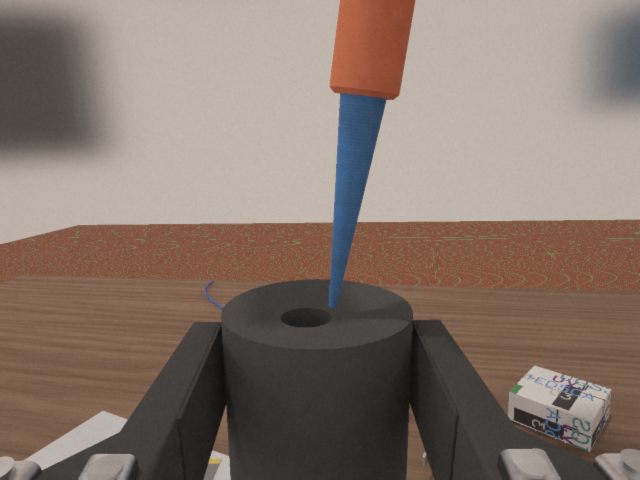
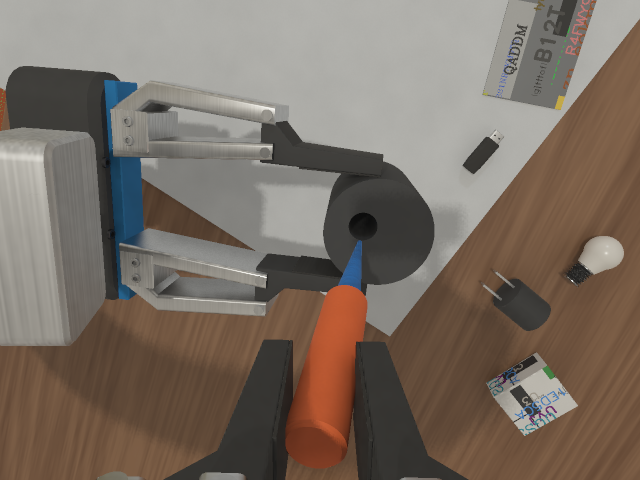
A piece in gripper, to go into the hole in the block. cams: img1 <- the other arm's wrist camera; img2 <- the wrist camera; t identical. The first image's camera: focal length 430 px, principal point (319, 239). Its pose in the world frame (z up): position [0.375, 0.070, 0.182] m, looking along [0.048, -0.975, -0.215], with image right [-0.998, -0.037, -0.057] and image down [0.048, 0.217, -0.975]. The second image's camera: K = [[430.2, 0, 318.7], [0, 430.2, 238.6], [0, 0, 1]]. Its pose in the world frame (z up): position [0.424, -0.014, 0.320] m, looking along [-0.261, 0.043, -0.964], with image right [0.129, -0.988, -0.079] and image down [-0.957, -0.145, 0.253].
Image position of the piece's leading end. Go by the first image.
(332, 305)
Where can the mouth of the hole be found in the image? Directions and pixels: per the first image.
(306, 317)
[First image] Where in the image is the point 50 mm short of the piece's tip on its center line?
(366, 76)
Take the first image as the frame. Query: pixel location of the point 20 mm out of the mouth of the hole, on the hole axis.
(305, 233)
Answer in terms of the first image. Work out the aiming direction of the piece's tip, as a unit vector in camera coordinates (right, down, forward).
[-0.12, 0.95, 0.30]
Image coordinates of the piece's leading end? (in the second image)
(359, 242)
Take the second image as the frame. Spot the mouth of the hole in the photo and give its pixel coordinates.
(363, 226)
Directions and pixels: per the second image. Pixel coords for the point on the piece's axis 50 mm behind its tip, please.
(344, 308)
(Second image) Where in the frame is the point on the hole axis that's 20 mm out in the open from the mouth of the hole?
(364, 241)
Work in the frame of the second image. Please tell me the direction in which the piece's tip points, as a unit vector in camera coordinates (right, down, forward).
[0.18, -0.41, 0.89]
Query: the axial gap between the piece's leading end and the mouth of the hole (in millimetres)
3.0 mm
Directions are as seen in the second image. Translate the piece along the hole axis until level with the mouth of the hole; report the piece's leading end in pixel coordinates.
(359, 240)
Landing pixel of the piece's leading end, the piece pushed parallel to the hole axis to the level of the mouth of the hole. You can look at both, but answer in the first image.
(332, 318)
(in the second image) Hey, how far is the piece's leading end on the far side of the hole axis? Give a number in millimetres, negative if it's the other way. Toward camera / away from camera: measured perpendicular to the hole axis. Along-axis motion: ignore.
+5.9
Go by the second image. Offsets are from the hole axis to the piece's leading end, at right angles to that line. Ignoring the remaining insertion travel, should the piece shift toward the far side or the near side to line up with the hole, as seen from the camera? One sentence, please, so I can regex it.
It should shift toward the near side.
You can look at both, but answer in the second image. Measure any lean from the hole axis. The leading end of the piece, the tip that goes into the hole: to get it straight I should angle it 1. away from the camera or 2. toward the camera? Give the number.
1
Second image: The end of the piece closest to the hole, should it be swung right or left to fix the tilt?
It should be swung left.
